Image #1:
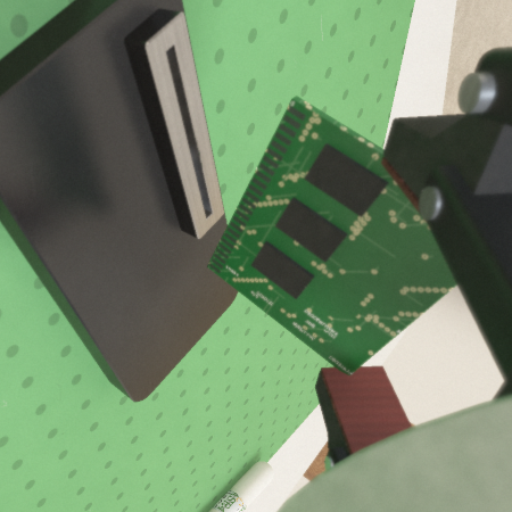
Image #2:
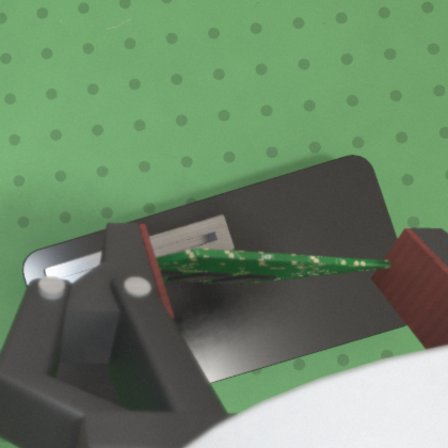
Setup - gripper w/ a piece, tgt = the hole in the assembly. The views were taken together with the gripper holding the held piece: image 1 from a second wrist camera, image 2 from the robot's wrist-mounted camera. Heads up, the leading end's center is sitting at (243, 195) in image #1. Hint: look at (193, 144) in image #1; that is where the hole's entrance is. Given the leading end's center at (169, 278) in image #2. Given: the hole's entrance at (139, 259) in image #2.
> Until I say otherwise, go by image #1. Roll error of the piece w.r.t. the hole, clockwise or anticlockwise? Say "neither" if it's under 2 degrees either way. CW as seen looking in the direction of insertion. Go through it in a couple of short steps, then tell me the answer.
Across its leading end, its midline runs from (209, 263) to (292, 99)
Matched to the hole, that would run from (226, 246) to (268, 119)
So it's rolled about 18° clockwise
Answer: clockwise
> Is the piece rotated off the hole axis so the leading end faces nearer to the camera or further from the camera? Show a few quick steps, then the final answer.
If it were straight, the piece would be seen about 61° from end-on
It's seen about 77° from end-on
Its rear end leans 77 - 61 = 16° further from the camera, so its leading end points nearer to the camera
Answer: nearer
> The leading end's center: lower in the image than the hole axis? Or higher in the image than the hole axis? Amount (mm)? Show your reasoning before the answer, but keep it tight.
Leading end at (243, 195), hole at (193, 144)
Gap along the axis ≈ 20.9 mm
Pushed straight in, it lands at (175, 167)
Its miss has a component of 27.9 px toward the bottom of the picture
Scale that way ≈ 4.15 px/mm
Offset = 27.9 / 4.15 = 6.7 mm
Answer: lower, 6.7 mm
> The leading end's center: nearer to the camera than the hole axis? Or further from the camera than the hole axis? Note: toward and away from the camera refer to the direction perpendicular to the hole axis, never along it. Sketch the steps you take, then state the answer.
Image #1: leading end at (243, 195), hole at (193, 144)
Image #2: leading end at (169, 278), hole at (139, 259)
Let g be the gap along the axis, d the offset away from image #1's camera, and s the offset downward in image #1
s ≈ 6.7 mm
In image #1 it looks 14.8 mm out along the axis: 0.81 g + 0.59 d - 0.02 s = 14.8
In image #2 it looks 7.2 mm across the axis (down is positive): -0.7 d + 0.71 s = 7.2
Solving: g = 21.0 mm, d = -3.5 mm
Answer: nearer
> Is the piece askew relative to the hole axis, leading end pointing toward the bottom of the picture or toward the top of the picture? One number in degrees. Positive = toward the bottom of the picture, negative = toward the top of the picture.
-13
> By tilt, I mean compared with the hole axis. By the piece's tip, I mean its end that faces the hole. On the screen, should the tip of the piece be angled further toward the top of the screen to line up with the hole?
No
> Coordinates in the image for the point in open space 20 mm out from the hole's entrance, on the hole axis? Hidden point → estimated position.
(259, 168)
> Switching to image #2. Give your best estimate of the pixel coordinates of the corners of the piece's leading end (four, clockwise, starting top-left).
(90, 272), (240, 279), (240, 284), (91, 278)
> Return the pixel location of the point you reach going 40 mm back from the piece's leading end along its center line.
(287, 261)
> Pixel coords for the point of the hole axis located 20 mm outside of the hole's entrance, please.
(155, 255)
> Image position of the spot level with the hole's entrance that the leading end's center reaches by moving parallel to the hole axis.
(150, 279)
